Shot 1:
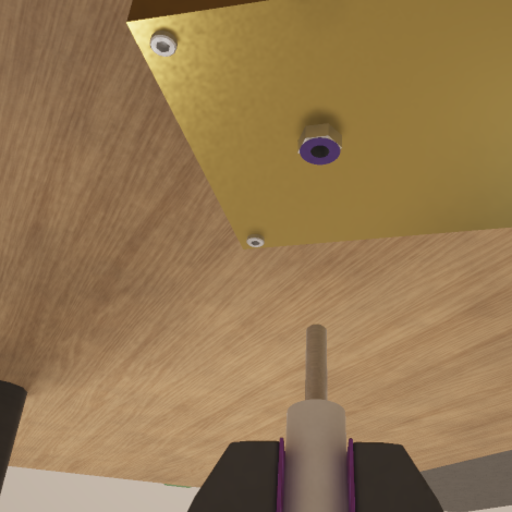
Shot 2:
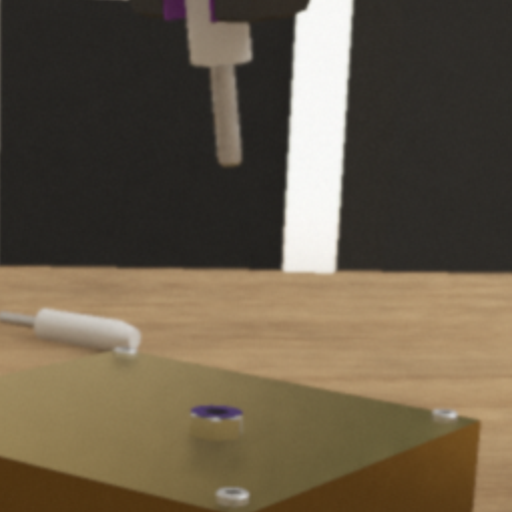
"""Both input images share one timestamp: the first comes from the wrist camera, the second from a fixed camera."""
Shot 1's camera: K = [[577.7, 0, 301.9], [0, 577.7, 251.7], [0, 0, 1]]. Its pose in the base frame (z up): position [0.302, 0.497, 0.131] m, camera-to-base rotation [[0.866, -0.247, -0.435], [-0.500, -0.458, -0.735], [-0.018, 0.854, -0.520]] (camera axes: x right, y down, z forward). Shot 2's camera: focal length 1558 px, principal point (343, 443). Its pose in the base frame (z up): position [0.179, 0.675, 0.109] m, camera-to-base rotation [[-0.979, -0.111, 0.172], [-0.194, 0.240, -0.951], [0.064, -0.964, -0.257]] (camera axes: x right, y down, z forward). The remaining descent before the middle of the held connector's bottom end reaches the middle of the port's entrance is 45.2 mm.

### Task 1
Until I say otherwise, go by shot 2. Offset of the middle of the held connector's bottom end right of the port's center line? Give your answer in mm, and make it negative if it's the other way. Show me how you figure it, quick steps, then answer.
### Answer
Tip at (230, 164), port at (216, 411)
Gap along the axis ≈ 45.2 mm
Pushed straight in, it lands at (219, 412)
Its miss has a component of 2.6 px right
Scale that way ≈ 5.45 px/mm
Offset = 2.6 / 5.45 = 0.5 mm
So: 0.5

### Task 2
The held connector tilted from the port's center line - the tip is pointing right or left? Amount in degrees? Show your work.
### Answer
Tip at (230, 164)
20 mm back along its center line: (220, 48)
If it were straight, that would be at (235, 47)
The difference has a component of 15.2 px left
At about 5.82 px/mm, that's 15.2 / 5.82 = 2.6 mm
Its tail end leans asin(2.6 / 20) = 7° that way, so its tip points right
So: right, 7°

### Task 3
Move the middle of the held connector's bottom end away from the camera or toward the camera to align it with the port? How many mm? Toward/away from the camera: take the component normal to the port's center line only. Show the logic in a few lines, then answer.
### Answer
Shot 2: tip at (230, 164), port at (216, 411)
Shot 1: tip at (316, 327), port at (319, 151)
Let g be the gap along the axis, d the offset away from shot 2's camera, and s the offset to the right in shot 2
s ≈ 0.5 mm
In shot 2 it looks 43.8 mm out along the axis: 0.97 g + 0.24 d = 43.8
In shot 1 it looks -0.6 mm across the axis (right is positive): 0.69 d - 0.72 s = -0.6
Solving: g = 45.2 mm, d = -0.3 mm
So: away, 0.3 mm

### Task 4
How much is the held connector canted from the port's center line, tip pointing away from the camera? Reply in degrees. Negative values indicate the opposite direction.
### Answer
8

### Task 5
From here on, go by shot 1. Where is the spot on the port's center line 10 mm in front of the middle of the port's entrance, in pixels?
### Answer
(319, 185)

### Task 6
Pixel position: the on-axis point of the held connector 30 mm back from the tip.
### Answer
(315, 482)

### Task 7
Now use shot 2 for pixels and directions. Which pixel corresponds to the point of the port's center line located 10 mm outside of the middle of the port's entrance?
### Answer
(218, 358)

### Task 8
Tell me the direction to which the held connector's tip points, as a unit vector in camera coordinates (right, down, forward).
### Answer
[0.06, 0.92, 0.39]

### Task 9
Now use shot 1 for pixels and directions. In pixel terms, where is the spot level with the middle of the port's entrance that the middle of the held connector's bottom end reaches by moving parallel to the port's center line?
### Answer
(317, 151)
